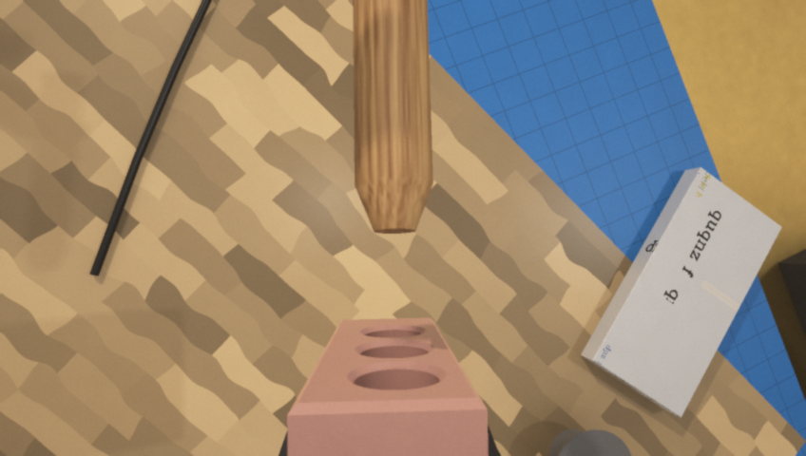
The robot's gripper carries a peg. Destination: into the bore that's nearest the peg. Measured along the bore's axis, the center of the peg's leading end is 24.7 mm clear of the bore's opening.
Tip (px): (394, 231)
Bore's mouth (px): (396, 374)
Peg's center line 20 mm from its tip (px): (392, 124)
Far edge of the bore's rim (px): (396, 362)
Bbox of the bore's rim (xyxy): [353, 362, 439, 387]
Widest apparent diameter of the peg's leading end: 42 px
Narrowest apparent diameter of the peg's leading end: 5 px
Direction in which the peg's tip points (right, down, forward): [0.02, 0.99, -0.13]
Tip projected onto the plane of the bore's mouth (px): (397, 369)
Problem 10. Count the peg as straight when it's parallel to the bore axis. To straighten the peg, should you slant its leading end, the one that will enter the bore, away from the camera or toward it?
away
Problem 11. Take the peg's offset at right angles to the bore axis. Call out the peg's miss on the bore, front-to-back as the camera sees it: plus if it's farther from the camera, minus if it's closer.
+3 mm
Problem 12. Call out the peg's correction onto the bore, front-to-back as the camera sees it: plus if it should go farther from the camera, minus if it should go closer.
-3 mm
